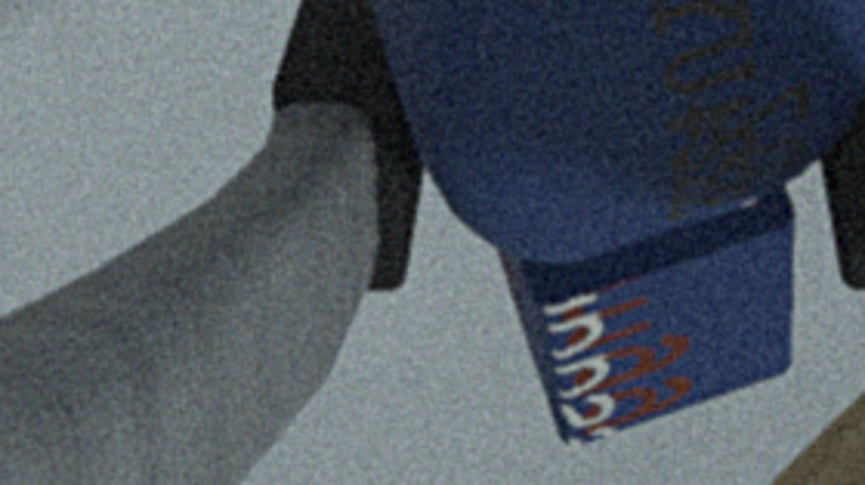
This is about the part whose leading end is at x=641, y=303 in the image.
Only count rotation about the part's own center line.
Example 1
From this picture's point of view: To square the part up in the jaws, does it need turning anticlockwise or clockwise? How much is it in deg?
clockwise, 19 degrees
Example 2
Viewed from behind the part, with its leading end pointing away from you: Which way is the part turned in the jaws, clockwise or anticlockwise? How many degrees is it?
anticlockwise, 19 degrees
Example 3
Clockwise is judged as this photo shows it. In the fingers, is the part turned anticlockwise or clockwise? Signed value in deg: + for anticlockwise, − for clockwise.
+19
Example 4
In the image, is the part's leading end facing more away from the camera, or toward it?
away
